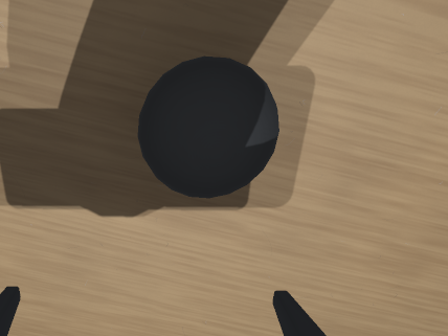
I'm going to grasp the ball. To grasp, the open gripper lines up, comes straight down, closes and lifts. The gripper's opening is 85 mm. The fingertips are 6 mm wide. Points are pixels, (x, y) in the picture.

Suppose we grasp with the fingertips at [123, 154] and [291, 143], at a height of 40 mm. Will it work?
Yes
